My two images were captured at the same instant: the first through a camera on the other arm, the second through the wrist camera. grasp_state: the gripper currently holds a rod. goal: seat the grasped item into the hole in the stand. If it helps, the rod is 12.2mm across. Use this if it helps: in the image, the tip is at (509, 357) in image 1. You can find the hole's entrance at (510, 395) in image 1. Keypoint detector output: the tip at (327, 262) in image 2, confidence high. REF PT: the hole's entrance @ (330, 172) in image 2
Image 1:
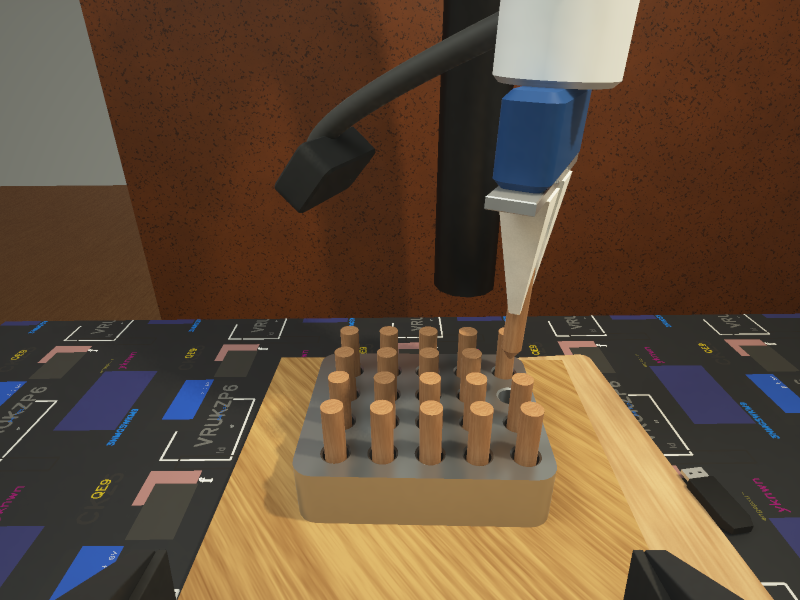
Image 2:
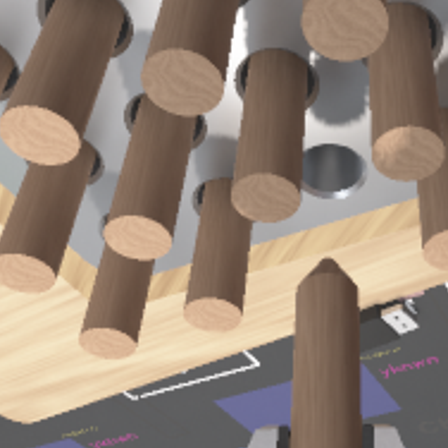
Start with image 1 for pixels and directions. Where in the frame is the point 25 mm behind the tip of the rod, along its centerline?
(515, 323)
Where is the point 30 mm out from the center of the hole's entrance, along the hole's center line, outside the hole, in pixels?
(514, 357)
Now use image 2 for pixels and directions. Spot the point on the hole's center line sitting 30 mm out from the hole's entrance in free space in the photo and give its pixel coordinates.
(328, 275)
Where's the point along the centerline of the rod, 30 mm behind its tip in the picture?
(326, 397)
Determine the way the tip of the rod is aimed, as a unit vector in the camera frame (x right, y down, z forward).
[-0.03, -0.79, 0.62]
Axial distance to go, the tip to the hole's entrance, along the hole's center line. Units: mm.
29 mm
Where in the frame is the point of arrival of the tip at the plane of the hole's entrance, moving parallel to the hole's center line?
(329, 163)
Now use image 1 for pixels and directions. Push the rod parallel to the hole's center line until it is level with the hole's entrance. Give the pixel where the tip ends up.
(505, 394)
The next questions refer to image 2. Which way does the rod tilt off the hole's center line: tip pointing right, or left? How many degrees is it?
left, 1°
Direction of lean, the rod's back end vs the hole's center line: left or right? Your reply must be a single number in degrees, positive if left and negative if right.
-1
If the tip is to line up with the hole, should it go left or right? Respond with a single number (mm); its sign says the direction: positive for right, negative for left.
0
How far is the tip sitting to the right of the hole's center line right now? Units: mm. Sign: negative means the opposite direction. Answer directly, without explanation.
0
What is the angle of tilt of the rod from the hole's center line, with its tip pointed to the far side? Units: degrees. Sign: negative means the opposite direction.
-2
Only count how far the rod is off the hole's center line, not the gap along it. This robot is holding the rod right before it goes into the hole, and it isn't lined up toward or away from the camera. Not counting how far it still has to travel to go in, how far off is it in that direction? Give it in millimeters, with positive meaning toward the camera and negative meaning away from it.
+3 mm
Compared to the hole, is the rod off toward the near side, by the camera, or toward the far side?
Toward the near side, 3 mm.
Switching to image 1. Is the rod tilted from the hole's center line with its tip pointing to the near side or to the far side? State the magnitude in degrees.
0°
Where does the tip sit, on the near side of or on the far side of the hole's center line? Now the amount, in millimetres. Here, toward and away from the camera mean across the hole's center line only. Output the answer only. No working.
0 mm
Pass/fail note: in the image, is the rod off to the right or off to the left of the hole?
Off to the left
